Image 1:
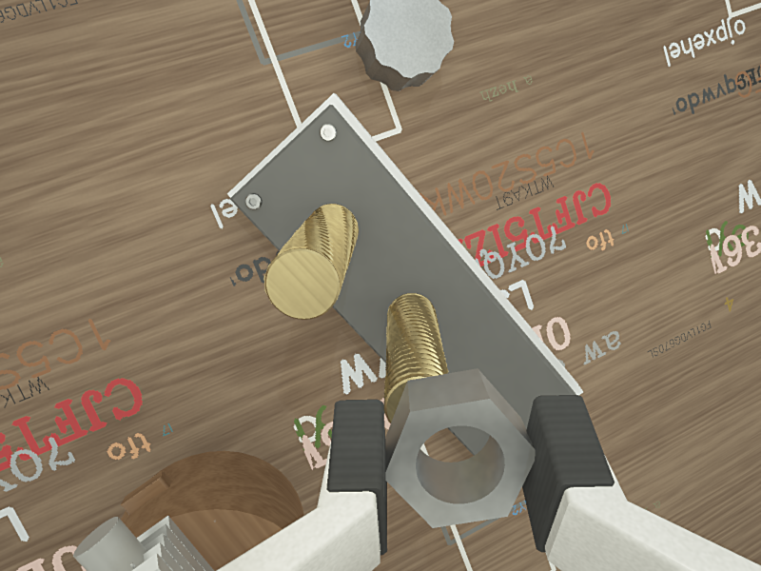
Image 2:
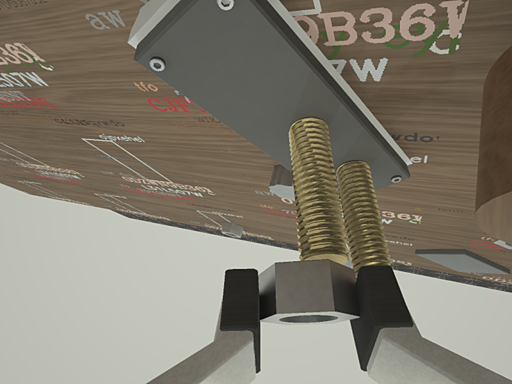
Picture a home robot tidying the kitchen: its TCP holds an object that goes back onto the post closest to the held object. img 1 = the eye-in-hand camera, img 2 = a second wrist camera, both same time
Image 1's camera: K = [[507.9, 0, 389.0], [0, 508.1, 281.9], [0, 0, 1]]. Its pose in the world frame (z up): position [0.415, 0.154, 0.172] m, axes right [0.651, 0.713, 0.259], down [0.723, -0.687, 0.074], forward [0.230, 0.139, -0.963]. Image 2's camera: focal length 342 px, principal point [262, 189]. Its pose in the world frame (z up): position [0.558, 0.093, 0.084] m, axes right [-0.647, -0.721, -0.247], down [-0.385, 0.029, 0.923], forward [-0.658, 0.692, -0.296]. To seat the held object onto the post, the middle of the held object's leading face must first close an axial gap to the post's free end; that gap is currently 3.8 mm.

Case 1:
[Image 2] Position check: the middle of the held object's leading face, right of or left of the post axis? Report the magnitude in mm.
left, 6 mm
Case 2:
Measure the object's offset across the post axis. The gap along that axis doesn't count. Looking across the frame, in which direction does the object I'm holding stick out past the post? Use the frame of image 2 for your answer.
To the left.
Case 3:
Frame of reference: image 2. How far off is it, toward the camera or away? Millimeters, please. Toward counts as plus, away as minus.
+4 mm
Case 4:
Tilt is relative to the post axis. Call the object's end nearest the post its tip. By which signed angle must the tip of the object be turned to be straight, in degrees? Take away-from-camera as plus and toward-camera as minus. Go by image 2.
+4°
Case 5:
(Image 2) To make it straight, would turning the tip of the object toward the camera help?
No
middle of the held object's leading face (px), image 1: [451, 427]
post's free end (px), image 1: [419, 408]
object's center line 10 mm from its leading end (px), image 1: [457, 454]
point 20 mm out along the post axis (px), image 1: [424, 468]
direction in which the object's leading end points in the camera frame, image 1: [0.00, -0.25, 0.97]
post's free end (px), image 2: [324, 262]
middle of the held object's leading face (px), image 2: [304, 272]
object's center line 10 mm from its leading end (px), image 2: [307, 306]
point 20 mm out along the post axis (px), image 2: [332, 329]
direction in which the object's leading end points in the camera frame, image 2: [-0.02, -0.88, 0.47]
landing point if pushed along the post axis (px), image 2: [303, 260]
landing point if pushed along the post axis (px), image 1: [450, 417]
